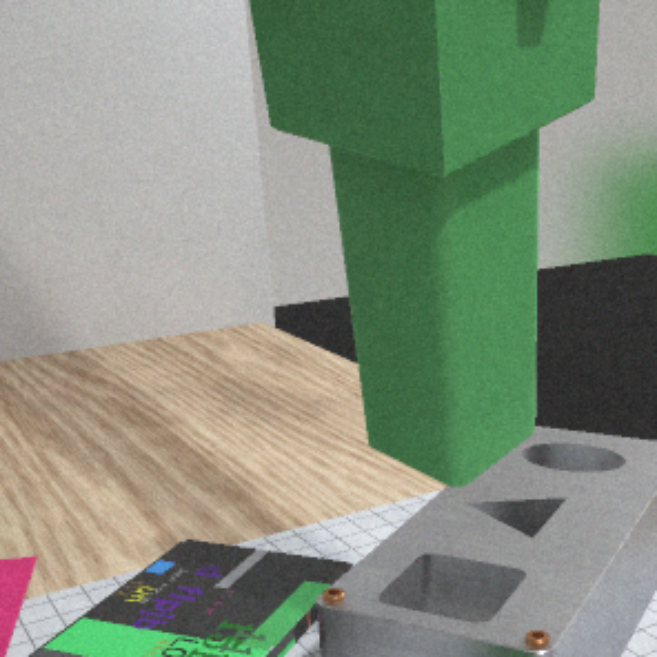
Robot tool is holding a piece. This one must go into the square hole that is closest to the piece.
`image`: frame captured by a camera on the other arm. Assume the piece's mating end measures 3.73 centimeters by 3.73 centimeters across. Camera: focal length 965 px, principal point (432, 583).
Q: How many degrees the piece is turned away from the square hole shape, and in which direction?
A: 17° clockwise

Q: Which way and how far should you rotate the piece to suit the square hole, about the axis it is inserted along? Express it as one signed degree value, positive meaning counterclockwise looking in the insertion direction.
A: +17°

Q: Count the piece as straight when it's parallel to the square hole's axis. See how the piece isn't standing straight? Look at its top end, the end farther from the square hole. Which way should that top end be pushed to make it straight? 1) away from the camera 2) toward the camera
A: 1

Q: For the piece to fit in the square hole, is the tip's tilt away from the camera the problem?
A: Yes

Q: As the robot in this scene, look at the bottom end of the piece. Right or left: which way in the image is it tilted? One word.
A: right
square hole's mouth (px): (453, 585)
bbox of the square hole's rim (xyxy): [371, 551, 530, 625]
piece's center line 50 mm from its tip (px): (442, 277)
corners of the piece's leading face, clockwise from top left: (367, 445), (445, 391), (536, 430), (458, 491)
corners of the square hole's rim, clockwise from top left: (371, 601), (424, 551), (530, 570), (486, 625)
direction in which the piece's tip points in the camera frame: [0.06, 0.72, 0.70]

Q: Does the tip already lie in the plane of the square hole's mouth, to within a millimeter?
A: no
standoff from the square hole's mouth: 48.9 mm
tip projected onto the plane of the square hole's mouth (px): (453, 585)
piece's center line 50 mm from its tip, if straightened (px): (450, 259)
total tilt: 17°
